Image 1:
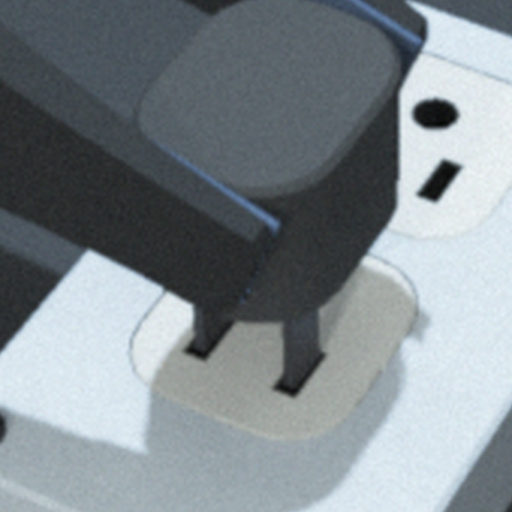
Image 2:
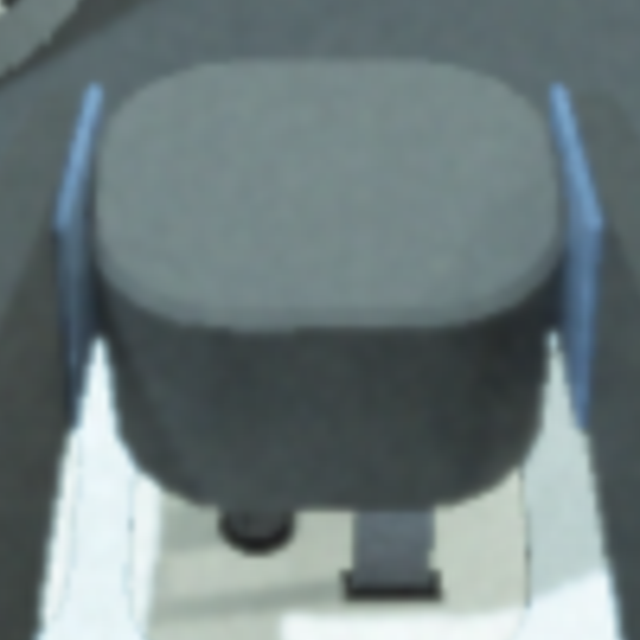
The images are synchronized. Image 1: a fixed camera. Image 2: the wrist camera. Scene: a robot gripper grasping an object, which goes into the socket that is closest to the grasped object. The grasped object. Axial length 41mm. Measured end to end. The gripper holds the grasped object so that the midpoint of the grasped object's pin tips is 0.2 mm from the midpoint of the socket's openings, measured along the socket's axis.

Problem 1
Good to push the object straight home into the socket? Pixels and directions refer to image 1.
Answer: Yes. It's lined up and straight, so guide it straight in.
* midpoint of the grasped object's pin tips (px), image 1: [278, 325]
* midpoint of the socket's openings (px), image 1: [275, 325]
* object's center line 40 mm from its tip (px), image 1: [267, 92]
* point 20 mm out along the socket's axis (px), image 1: [270, 214]
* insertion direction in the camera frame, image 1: [-0.04, 0.69, 0.72]
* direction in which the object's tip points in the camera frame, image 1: [-0.04, 0.70, 0.72]
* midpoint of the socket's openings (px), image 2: [328, 523]
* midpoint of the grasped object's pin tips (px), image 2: [328, 518]
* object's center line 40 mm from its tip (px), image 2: [326, 185]
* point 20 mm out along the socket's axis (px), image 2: [327, 373]
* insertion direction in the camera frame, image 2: [0.00, 0.76, 0.65]
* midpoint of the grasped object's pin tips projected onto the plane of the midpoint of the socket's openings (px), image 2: [328, 519]
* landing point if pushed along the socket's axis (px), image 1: [278, 326]
